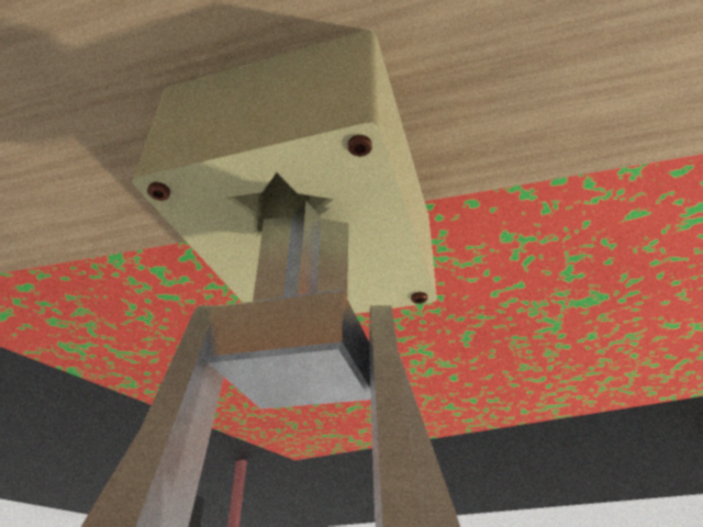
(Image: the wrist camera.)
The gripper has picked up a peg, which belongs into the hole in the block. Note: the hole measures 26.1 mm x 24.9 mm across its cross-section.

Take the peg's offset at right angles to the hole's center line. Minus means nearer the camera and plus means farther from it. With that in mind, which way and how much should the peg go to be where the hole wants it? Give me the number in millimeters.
-1.7 mm
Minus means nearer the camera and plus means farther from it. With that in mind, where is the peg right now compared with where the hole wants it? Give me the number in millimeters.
+1.7 mm
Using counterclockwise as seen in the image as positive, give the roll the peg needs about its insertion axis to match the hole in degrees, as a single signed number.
3
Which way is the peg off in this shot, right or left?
It's off to the right.
